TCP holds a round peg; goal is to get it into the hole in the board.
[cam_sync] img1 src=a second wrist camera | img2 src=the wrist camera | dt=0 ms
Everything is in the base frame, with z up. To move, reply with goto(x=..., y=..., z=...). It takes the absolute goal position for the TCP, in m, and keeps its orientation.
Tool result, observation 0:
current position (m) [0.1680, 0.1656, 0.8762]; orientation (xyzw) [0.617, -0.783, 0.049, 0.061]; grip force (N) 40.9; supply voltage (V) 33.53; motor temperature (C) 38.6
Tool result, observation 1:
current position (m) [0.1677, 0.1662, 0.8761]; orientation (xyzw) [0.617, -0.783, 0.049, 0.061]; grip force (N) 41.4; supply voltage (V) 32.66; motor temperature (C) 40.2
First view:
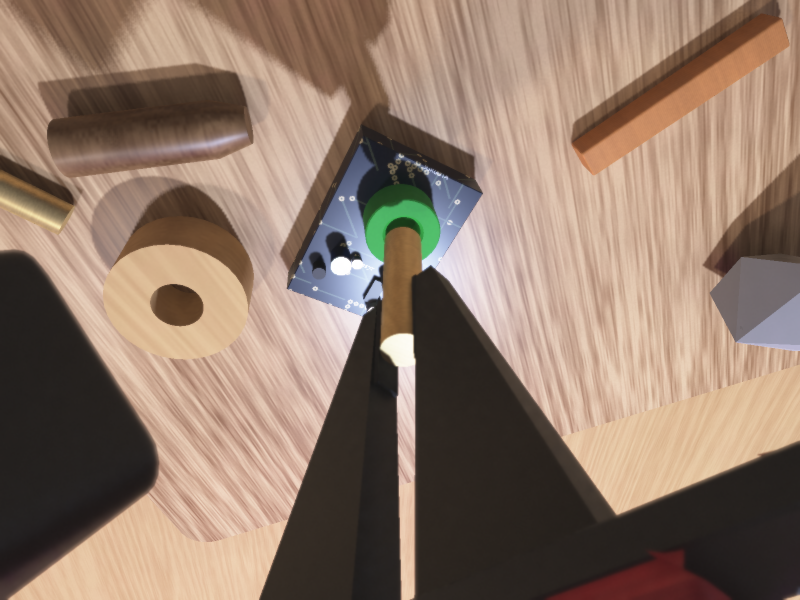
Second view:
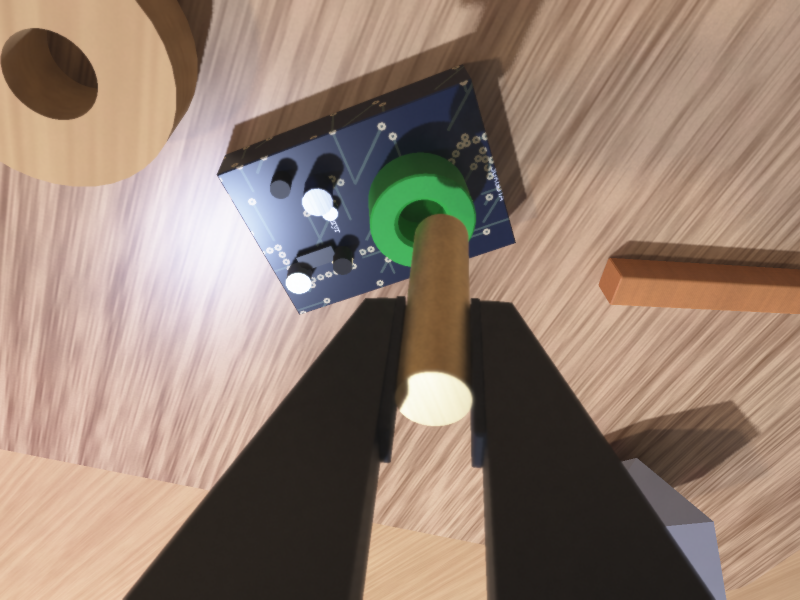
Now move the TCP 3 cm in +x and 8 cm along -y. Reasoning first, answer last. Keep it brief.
Now at [0.1677, 0.1662, 0.8761]
Move by [0.0300, -0.0800, 0.0000]
x: 0.1677 + 0.0300 = 0.1977
y: 0.1662 - 0.0800 = 0.0862
z: 0.8761 + 0.0000 = 0.8761
Answer: goto(x=0.1977, y=0.0862, z=0.8761)

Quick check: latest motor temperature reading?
40.2 C

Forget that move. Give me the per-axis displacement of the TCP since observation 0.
[-0.0003, 0.0006, -0.0001]
